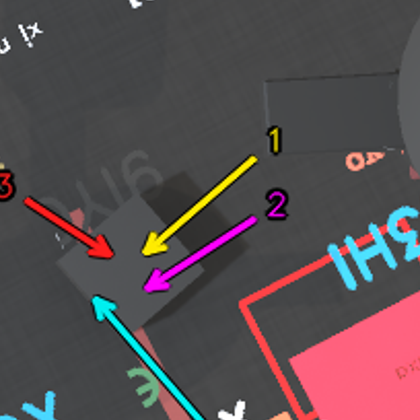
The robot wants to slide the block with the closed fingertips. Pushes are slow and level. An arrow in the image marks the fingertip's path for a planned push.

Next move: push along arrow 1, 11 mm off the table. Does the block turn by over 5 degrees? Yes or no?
No
